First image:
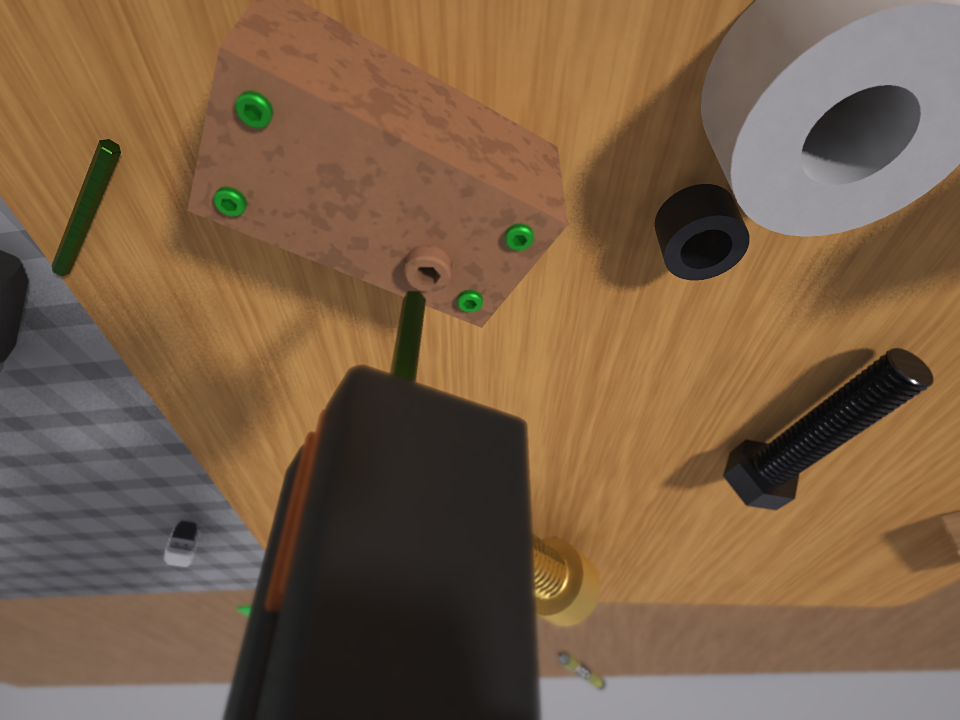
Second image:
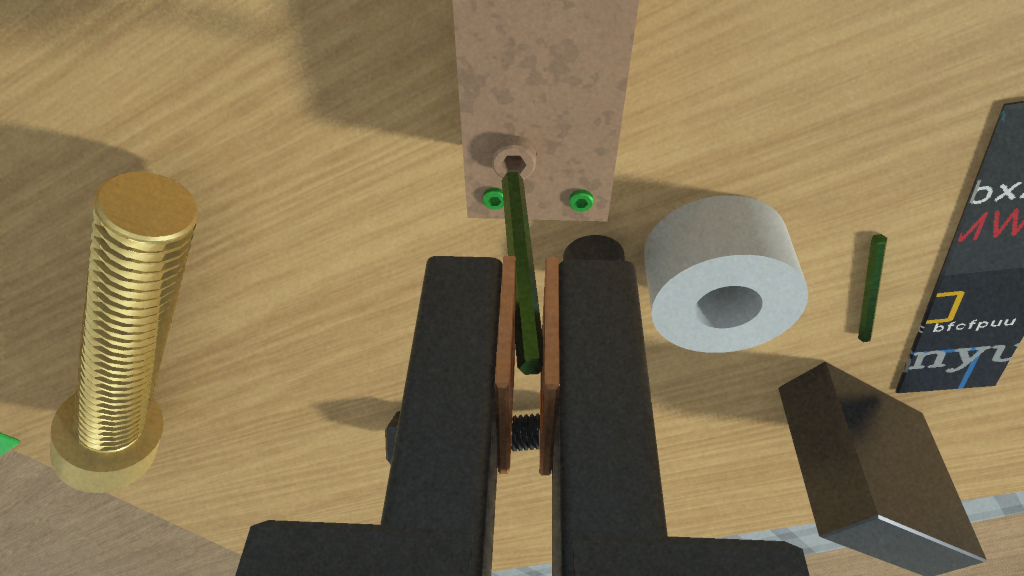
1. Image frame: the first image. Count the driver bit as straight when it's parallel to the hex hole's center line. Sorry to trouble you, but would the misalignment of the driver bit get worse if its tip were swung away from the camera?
Yes
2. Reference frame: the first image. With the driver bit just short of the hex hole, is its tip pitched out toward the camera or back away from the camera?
Back away from the camera
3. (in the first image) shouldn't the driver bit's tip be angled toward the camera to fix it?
yes
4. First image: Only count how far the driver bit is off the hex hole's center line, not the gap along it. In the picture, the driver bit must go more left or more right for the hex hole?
More right
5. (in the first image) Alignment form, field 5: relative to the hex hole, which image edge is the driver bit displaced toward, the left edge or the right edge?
Left edge
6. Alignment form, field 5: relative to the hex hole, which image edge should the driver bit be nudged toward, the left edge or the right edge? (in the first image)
Right edge
